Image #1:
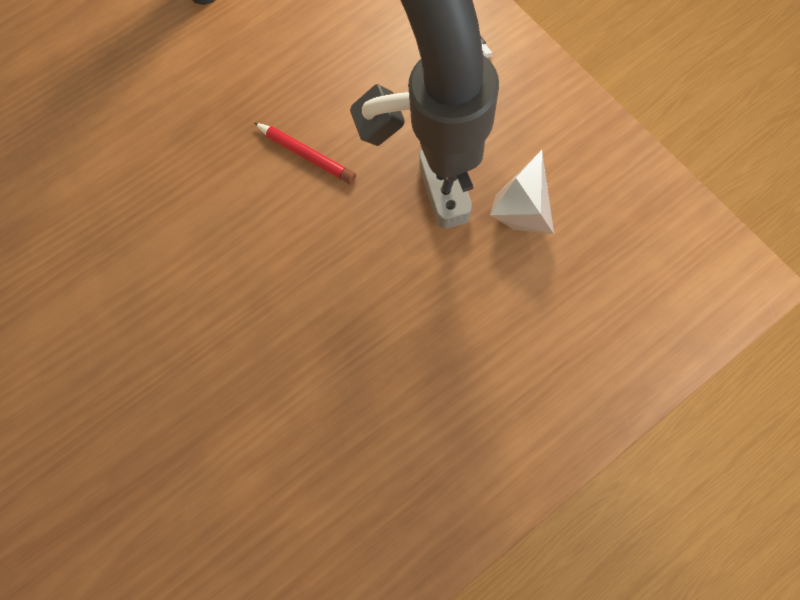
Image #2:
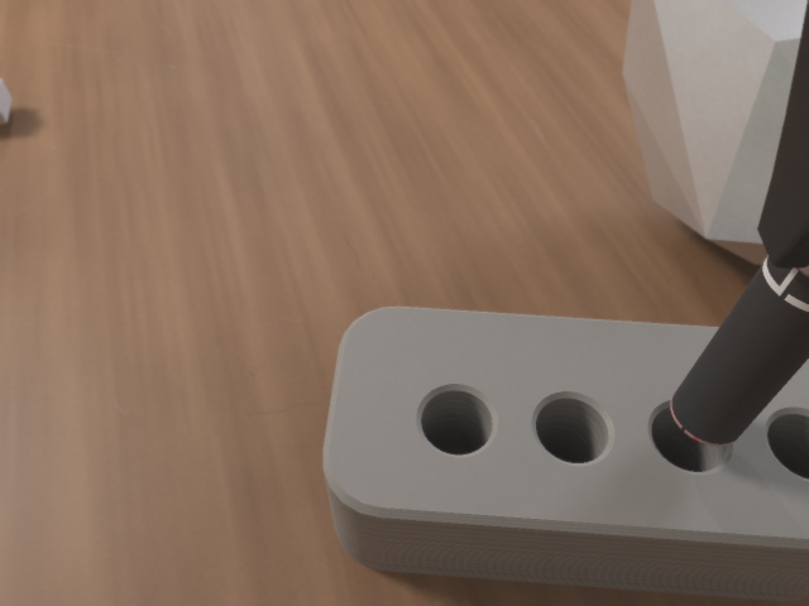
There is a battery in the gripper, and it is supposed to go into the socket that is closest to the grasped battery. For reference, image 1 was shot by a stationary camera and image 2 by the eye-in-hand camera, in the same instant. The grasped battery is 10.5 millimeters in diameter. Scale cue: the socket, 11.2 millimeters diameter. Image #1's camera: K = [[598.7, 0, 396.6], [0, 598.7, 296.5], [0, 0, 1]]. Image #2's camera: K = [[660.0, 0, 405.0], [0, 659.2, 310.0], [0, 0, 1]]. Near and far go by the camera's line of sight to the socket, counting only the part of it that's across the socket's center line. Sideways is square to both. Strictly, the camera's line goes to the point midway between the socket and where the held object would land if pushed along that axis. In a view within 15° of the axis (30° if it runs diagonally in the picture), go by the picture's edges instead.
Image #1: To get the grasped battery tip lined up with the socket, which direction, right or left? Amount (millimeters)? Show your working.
Bottom at (446, 187), socket at (445, 189)
Gap along the axis ≈ 5.1 mm
Pushed straight in, it lands at (446, 190)
Its miss has a component of 0.8 px right
Scale that way ≈ 0.93 px/mm
Offset = 0.8 / 0.93 = 0.9 mm
Final answer: left, 0.9 mm
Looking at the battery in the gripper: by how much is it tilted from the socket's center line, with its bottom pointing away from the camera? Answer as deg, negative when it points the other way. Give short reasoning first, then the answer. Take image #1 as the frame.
Bottom at (446, 187)
10 mm back along its center line: (447, 183)
If it were straight, that would be at (446, 183)
The difference has a component of 0.2 px closer to the camera
At about 0.87 px/mm, that's 0.2 / 0.87 = 0.2 mm
Its rear end leans asin(0.2 / 10) = 1° that way, so its bottom points farther from the camera
Final answer: +1
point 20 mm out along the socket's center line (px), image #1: (446, 181)
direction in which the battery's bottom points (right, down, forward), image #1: [-0.06, 0.24, 0.97]
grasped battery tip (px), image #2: (704, 416)
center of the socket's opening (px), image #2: (690, 435)
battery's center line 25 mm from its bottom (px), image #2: (792, 304)
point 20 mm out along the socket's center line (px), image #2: (745, 366)
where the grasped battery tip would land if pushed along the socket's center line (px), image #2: (692, 431)
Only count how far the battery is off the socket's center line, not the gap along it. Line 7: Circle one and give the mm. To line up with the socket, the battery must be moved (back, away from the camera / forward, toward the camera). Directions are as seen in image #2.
Forward, toward the camera, 0.8 mm
